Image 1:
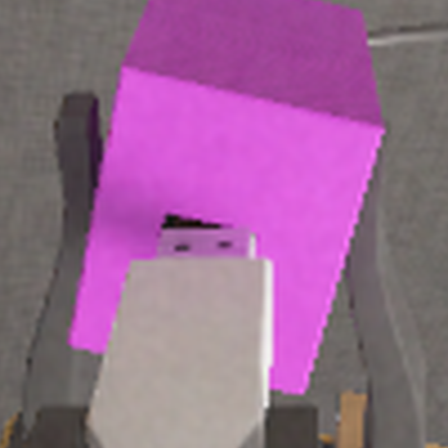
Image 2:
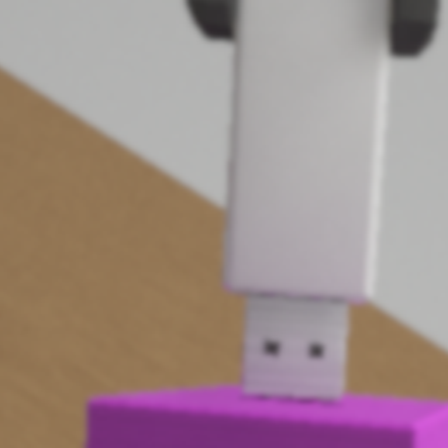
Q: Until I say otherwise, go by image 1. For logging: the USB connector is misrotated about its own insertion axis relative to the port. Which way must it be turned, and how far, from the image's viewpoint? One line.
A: clockwise 15 degrees

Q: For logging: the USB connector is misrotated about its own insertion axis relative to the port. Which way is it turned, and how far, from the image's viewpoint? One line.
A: counterclockwise 15 degrees

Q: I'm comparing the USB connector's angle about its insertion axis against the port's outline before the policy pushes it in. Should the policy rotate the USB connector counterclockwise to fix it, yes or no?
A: No.
